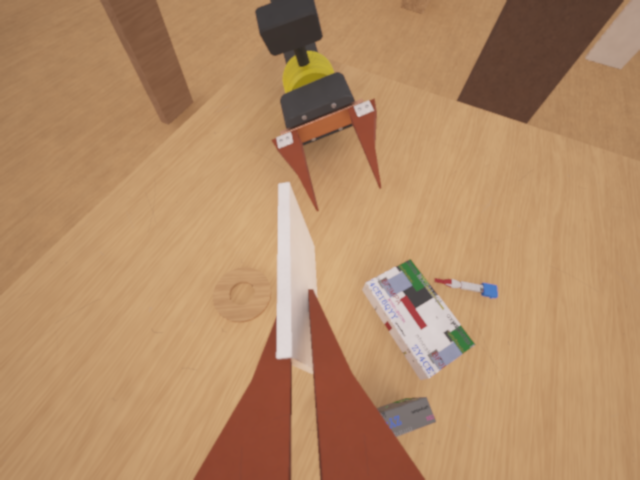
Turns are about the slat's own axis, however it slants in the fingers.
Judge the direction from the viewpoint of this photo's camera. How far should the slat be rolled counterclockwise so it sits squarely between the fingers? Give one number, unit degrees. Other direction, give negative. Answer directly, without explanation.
-12
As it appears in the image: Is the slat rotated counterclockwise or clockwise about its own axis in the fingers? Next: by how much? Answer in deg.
Counterclockwise, 12 degrees
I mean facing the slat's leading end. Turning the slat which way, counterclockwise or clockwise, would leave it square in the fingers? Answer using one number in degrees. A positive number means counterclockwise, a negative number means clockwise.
12
